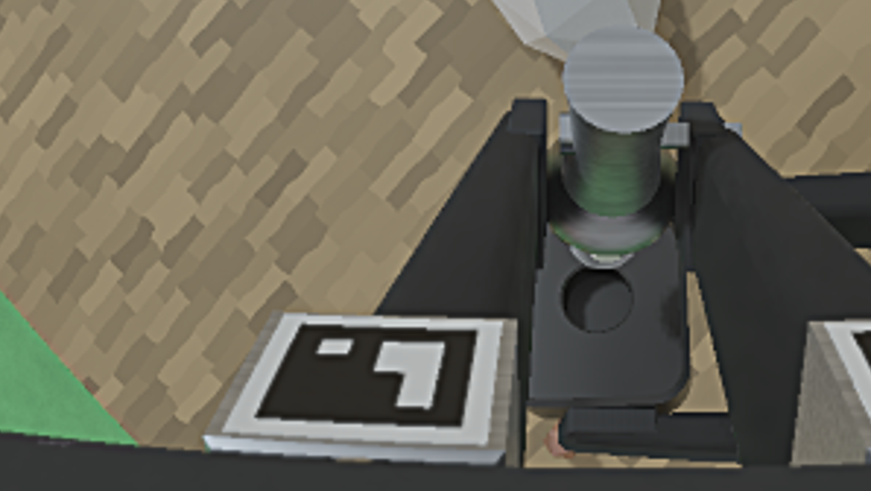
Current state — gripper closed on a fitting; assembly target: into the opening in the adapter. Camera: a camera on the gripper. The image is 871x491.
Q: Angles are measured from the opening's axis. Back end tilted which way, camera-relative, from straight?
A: Toward the camera.

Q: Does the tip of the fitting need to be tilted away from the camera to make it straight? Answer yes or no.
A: no

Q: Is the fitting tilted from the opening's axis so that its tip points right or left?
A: Left

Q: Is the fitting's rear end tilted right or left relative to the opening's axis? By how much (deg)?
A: Right, 7°

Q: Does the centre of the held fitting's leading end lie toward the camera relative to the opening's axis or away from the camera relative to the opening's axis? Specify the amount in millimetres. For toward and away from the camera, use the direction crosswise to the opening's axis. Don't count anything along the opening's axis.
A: Away, 2 mm
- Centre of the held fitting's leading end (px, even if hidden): (602, 236)
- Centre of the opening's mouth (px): (596, 297)
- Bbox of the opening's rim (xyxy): [562, 264, 631, 330]
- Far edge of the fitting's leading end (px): (593, 205)
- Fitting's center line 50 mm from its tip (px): (619, 111)
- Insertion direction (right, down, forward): [0.06, 0.39, 0.92]
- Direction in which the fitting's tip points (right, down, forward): [-0.06, 0.39, 0.92]
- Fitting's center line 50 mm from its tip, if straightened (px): (569, 110)
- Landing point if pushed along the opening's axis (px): (614, 280)
